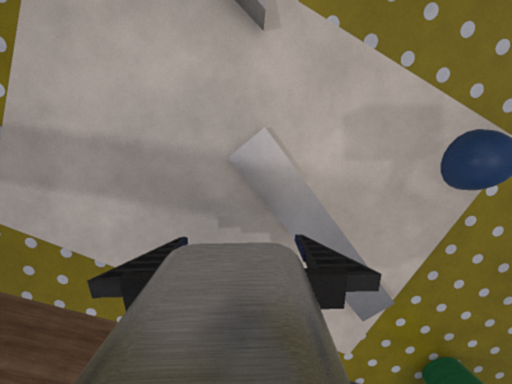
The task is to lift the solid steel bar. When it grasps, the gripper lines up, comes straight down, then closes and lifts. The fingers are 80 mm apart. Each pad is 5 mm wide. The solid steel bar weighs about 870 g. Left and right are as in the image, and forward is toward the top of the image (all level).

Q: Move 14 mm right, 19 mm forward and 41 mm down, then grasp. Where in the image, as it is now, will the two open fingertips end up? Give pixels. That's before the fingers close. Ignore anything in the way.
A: (215, 199) and (301, 197)

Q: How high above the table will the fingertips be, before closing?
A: 6 mm

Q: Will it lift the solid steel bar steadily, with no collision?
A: No

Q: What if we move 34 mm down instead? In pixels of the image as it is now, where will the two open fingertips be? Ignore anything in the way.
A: (200, 221) and (287, 219)

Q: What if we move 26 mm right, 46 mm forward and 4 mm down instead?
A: (220, 177) and (332, 175)

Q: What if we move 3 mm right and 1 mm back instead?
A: (191, 241) and (298, 238)
